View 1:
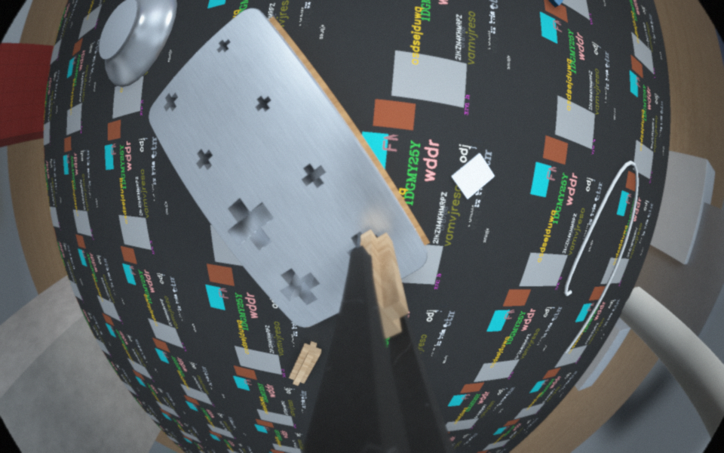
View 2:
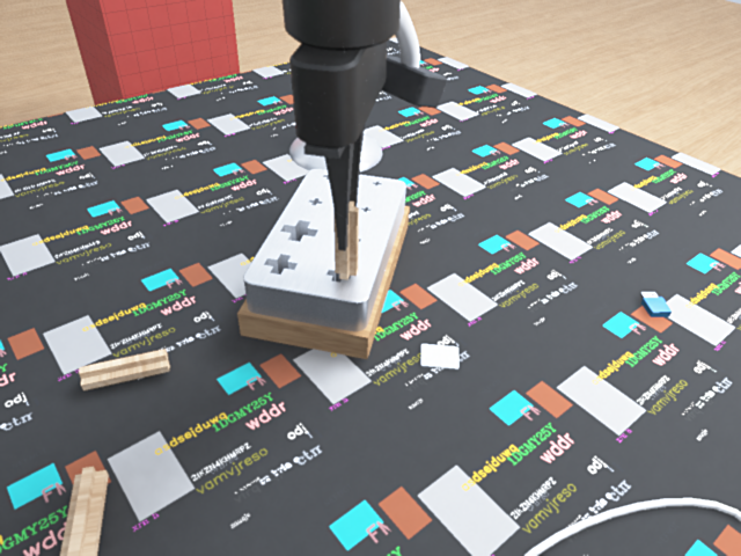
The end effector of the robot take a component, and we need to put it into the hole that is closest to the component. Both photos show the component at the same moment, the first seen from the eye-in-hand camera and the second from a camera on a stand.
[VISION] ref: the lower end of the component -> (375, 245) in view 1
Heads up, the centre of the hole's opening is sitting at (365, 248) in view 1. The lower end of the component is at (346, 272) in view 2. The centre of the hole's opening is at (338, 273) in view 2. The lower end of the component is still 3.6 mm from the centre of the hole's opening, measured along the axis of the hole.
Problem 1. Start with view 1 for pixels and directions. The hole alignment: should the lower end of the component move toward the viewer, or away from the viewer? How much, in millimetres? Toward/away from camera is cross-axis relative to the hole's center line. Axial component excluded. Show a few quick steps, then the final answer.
View 1: tip at (375, 245), hole at (365, 248)
View 2: tip at (346, 272), hole at (338, 273)
Let g be the gap along the axis, d the offset away from view 1's camera, and s the offset to the right in view 1
s ≈ 5.9 mm
In view 1 it looks -2.0 mm out along the axis: 0.4 g + 0.92 d - 0.04 s = -2.0
In view 2 it looks 1.5 mm out along the axis: 0.77 g - 0.44 d - 0.46 s = 1.5
Solving: g = 3.5 mm, d = -3.4 mm
Answer: 3.4 mm away
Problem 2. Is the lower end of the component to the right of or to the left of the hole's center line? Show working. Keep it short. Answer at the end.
Tip at (375, 245), hole at (365, 248)
Gap along the axis ≈ 3.6 mm
Pushed straight in, it lands at (374, 243)
Its miss has a component of 9.9 px to the right
Scale that way ≈ 1.67 px/mm
Offset = 9.9 / 1.67 = 5.9 mm
Answer: Right
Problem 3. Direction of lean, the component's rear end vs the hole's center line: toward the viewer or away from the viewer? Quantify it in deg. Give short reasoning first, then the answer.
If it were straight, the component would be seen about 23° from end-on
It's seen about 24° from end-on
Its rear end leans 24 - 23 = 1° away from the viewer, so its tip points toward the viewer
Answer: 1° away
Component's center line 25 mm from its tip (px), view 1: (376, 265)
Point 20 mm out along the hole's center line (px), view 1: (364, 263)
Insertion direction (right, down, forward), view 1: [0.02, -0.33, 0.94]
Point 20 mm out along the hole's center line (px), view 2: (338, 255)
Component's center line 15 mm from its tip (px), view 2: (346, 258)
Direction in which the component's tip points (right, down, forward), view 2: [-0.02, 0.76, 0.65]
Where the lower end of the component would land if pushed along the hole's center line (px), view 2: (346, 275)
